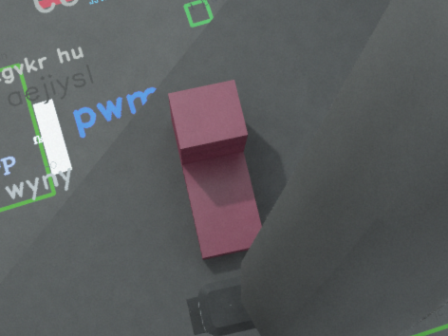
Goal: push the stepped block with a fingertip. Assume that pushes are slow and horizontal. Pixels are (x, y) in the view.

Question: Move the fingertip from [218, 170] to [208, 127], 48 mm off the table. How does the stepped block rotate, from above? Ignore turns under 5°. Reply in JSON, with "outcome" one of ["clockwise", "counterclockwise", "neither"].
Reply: {"outcome": "neither"}
